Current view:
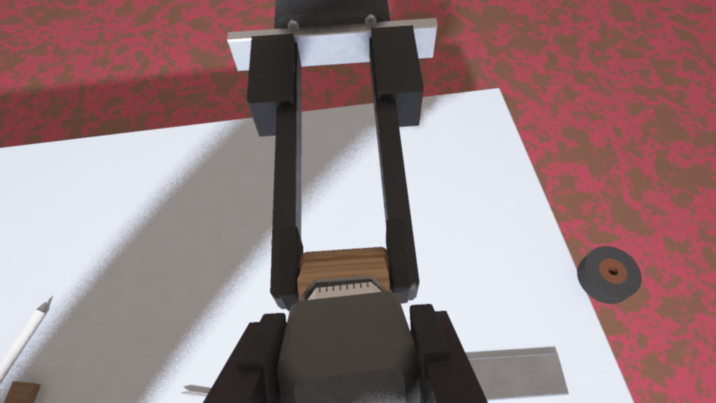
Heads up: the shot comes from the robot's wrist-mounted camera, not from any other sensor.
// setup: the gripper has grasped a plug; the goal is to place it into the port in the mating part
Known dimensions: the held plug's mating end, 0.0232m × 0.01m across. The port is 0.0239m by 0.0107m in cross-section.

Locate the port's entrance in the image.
(344, 297)

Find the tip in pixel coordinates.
(345, 300)

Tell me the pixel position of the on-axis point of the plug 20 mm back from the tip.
(347, 331)

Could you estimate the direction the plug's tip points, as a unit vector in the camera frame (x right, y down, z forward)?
[-0.05, -0.19, 0.98]

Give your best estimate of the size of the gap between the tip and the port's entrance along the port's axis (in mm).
2.1

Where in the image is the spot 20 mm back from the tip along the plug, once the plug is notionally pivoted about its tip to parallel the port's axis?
(344, 330)

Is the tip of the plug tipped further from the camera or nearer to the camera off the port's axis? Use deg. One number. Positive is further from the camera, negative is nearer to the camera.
-1

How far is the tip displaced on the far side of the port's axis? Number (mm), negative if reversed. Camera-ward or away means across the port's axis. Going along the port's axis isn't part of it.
+0.1

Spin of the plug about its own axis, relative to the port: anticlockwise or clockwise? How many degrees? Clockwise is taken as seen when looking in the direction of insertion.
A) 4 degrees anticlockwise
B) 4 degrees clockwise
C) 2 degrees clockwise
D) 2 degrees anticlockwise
D

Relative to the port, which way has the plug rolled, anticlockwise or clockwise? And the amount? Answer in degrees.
2 degrees anticlockwise
